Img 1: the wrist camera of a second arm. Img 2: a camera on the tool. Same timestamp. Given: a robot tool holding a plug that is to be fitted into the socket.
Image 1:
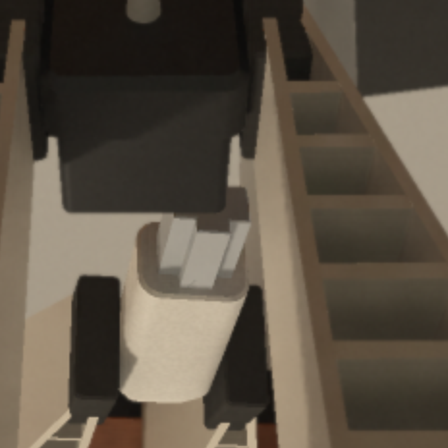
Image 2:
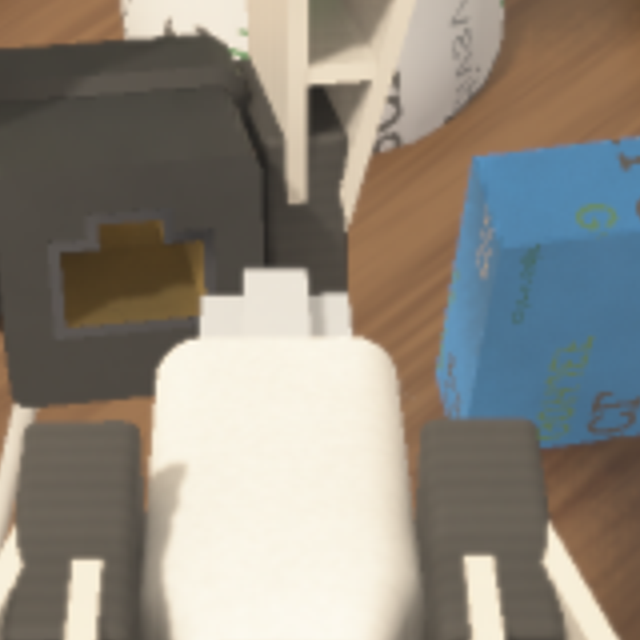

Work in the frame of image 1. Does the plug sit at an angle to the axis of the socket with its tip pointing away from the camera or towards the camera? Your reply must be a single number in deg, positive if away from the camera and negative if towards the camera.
1
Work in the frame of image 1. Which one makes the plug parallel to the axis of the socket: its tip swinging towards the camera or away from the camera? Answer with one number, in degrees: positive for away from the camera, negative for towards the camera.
-1
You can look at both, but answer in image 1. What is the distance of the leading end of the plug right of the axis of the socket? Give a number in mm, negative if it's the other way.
10.1
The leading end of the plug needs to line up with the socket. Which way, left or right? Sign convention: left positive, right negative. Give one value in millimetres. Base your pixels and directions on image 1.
10.1
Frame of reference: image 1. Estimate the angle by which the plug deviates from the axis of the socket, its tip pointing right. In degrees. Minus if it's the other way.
8
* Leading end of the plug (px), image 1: (211, 201)
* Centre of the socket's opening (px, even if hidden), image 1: (143, 150)
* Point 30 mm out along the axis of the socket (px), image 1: (142, 268)
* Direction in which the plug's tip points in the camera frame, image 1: [0.14, -0.74, -0.66]
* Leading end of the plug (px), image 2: (275, 331)
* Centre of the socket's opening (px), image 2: (133, 284)
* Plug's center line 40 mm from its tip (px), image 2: (281, 599)
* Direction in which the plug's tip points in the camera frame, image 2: [-0.01, -0.49, 0.87]
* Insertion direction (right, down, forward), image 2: [-0.16, -0.49, 0.86]
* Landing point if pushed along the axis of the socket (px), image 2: (252, 270)
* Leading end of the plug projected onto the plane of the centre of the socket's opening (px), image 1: (214, 151)
